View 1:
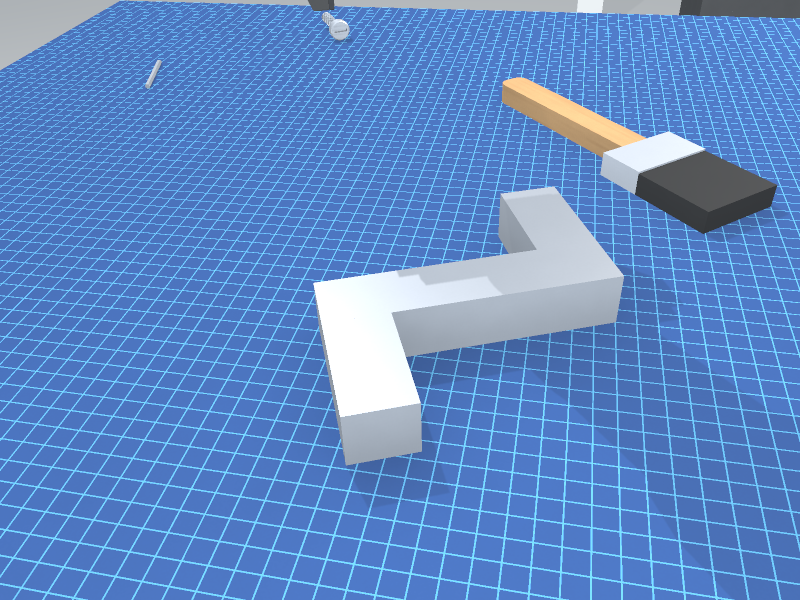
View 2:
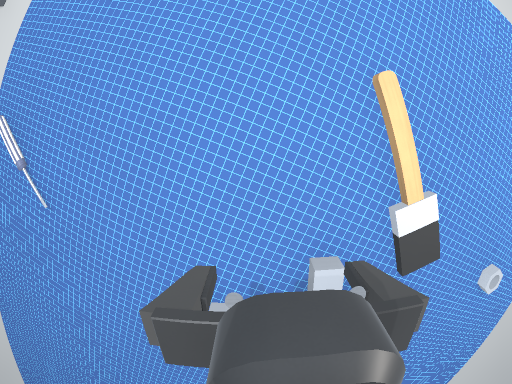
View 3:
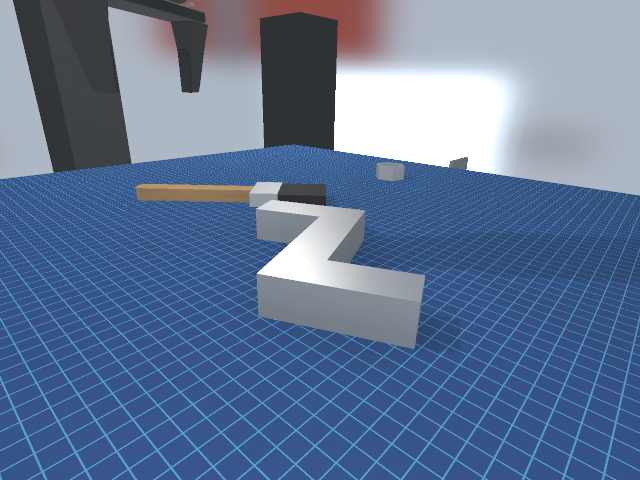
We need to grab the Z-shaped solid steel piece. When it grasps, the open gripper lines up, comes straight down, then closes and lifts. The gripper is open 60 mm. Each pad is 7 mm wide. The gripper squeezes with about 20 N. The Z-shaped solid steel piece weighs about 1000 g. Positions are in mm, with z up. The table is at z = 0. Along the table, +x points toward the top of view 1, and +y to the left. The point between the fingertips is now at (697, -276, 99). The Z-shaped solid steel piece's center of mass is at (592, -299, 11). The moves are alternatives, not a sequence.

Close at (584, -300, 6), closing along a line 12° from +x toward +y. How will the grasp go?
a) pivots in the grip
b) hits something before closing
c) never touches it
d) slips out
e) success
e

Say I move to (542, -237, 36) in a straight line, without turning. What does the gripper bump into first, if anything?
Nothing

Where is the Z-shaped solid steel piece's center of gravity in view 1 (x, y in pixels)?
(467, 302)

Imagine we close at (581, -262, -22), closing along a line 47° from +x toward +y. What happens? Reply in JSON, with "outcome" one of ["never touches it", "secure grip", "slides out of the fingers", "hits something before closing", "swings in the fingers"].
{"outcome": "hits something before closing"}

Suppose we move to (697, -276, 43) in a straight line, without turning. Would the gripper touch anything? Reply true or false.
false

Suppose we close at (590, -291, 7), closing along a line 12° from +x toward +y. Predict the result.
It's held firmly, and lifts cleanly.

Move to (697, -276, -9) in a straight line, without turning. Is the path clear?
No

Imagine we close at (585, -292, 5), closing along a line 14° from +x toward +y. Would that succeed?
Yes.

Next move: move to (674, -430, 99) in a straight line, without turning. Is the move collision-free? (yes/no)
yes

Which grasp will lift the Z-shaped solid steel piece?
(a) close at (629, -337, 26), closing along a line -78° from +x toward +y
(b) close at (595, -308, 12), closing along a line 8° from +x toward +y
(b)
